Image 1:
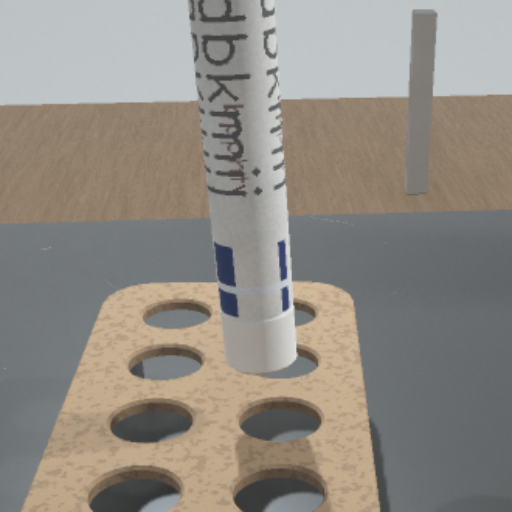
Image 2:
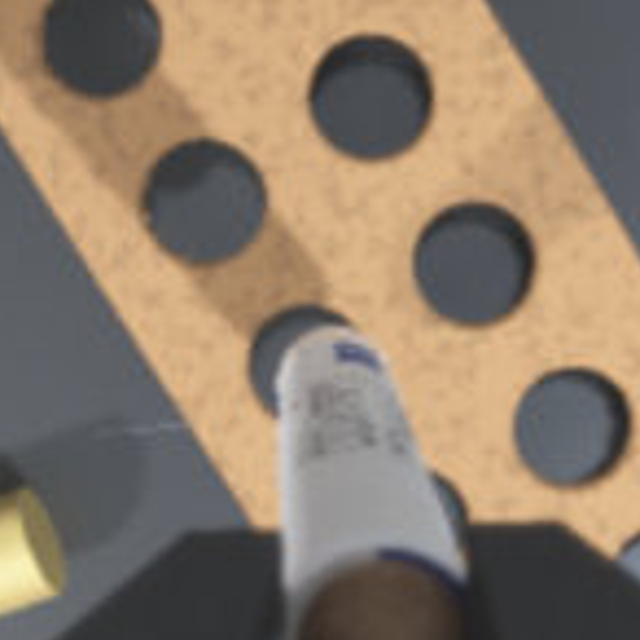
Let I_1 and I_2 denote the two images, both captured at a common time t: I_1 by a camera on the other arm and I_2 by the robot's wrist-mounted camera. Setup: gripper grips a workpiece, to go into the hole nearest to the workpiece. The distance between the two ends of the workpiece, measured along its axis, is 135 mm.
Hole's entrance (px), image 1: (280, 418)
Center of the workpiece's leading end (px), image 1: (261, 361)
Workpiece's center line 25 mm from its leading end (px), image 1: (252, 251)
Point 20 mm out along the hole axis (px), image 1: (278, 337)
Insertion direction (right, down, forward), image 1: [0.00, 0.85, 0.53]
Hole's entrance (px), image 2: (308, 366)
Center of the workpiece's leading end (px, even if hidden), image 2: (334, 380)
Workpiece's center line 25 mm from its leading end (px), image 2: (341, 417)
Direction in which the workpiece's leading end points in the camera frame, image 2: [0.01, -0.12, 0.99]
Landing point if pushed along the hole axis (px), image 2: (336, 363)
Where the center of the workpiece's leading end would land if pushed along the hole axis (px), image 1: (263, 414)
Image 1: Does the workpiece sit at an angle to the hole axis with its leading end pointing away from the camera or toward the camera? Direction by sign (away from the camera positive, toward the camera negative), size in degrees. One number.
-1
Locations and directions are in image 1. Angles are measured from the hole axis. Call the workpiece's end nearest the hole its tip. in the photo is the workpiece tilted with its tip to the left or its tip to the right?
right
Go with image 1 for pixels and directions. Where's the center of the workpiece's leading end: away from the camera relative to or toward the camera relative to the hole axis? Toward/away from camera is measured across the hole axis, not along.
Away
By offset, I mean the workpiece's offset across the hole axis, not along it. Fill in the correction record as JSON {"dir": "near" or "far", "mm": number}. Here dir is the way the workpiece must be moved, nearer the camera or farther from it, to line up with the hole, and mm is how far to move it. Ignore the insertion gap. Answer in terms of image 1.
{"dir": "near", "mm": 2}
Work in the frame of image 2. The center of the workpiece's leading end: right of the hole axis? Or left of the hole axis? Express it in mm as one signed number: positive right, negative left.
4
